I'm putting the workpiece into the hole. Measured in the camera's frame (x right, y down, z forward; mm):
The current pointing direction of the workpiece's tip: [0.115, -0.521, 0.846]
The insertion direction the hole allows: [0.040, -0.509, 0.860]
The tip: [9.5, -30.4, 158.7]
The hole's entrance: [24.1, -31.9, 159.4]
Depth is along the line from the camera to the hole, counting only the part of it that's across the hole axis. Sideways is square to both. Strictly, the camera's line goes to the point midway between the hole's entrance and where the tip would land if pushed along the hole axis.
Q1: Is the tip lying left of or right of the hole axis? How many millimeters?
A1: Left, 14.4 mm
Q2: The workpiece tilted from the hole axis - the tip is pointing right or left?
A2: Right
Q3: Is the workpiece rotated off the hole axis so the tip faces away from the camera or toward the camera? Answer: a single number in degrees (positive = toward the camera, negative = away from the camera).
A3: 0
